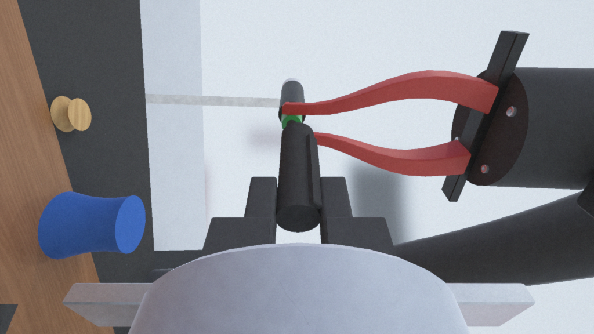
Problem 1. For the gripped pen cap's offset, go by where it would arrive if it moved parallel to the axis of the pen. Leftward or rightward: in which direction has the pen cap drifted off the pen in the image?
Rightward

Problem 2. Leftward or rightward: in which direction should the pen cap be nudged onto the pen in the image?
Leftward

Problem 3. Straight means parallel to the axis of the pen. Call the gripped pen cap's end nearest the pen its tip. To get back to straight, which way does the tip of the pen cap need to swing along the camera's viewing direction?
Away from the camera

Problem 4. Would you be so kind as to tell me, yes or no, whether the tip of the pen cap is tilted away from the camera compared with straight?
No

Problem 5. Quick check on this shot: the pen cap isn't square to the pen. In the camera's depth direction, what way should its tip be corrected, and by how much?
Away from the camera, 10°
